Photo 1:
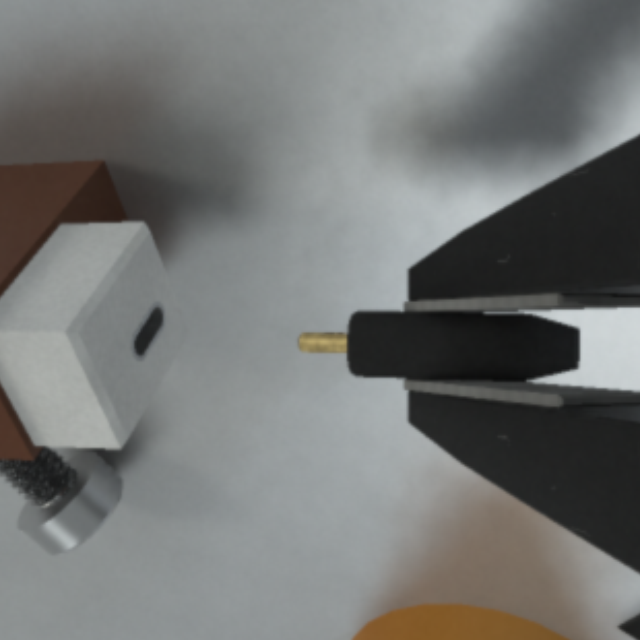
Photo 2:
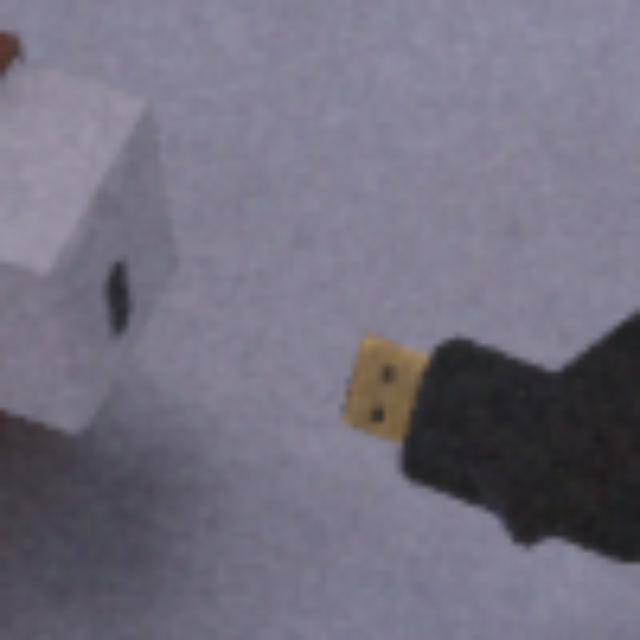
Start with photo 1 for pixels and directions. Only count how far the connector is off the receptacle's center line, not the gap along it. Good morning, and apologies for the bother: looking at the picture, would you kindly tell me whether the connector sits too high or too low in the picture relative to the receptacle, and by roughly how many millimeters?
Too low, by 1.4 mm
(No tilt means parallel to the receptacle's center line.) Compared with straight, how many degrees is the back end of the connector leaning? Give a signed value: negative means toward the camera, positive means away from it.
+2°
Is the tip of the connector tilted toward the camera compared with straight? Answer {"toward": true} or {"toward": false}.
{"toward": true}
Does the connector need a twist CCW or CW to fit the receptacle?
It needs a 39° twist CCW.
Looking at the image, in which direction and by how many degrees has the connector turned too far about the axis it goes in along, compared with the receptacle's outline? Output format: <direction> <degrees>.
clockwise 39
